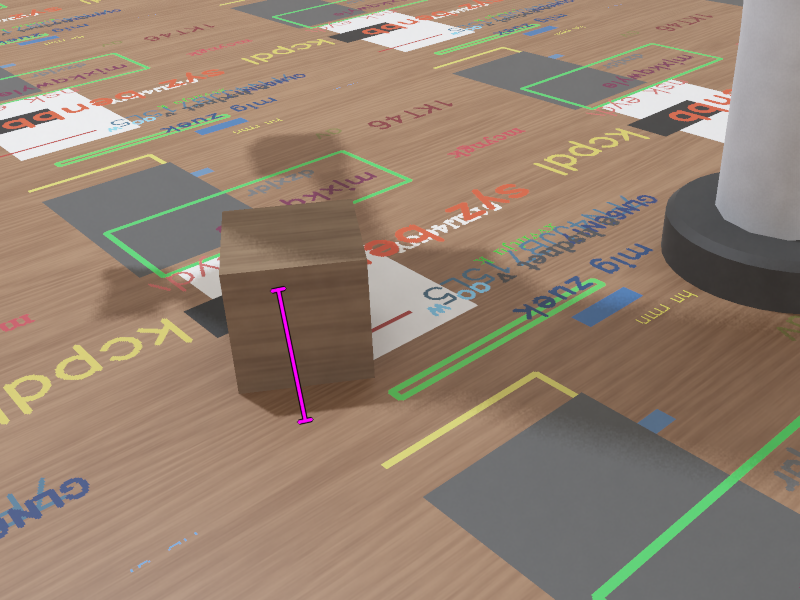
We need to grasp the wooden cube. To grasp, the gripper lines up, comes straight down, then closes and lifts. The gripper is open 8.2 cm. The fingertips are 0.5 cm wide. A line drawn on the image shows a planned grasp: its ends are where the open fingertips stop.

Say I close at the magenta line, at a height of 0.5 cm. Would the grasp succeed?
Yes

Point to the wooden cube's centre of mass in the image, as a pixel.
[297, 293]
